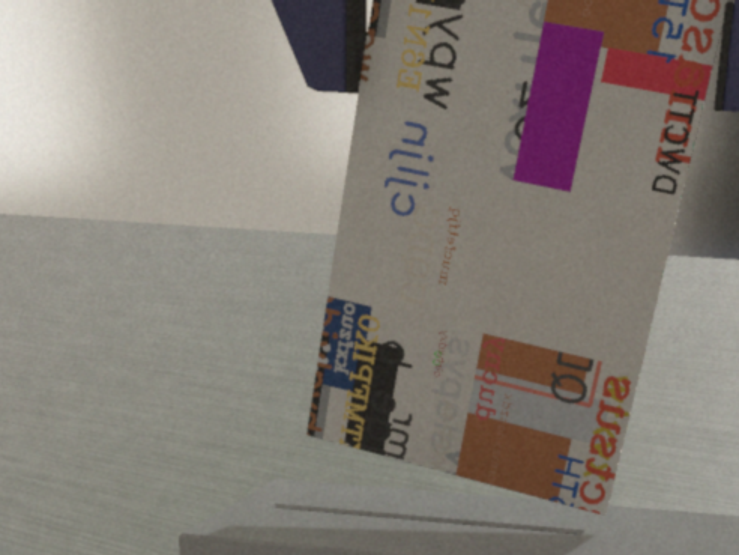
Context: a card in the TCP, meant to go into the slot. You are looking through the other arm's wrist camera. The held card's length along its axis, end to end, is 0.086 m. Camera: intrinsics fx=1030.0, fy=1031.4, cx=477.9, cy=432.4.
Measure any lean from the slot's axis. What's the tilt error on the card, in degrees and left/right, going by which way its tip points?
10° left
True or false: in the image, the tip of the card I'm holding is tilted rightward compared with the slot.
False
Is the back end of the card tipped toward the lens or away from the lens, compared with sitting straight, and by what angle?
Toward the lens, 3°
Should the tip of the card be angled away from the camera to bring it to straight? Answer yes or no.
no
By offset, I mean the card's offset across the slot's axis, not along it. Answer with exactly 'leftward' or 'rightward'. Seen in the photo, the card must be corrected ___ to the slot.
leftward
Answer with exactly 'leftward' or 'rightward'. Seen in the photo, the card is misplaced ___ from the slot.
rightward
